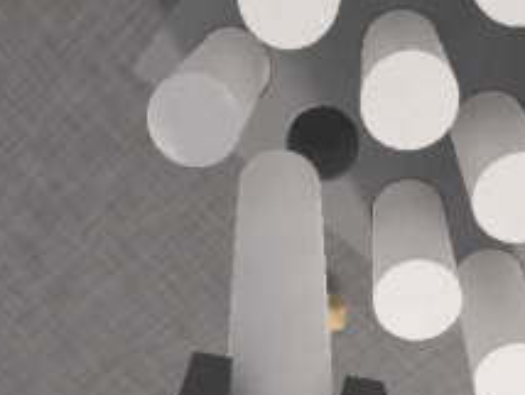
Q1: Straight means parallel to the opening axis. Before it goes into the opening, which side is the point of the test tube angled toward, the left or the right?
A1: It's angled toward the left.
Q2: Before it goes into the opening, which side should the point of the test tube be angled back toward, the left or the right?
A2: It should be angled back toward the right.
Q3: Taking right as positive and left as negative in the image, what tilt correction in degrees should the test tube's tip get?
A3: 8°
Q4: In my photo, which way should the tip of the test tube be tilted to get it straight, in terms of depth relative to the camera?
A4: Away from the camera
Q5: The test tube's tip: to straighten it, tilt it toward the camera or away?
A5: Away, by 12°.
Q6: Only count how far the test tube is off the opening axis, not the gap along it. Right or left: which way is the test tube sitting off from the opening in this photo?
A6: left
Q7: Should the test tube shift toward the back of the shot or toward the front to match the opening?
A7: Toward the front
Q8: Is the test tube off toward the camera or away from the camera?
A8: away from the camera
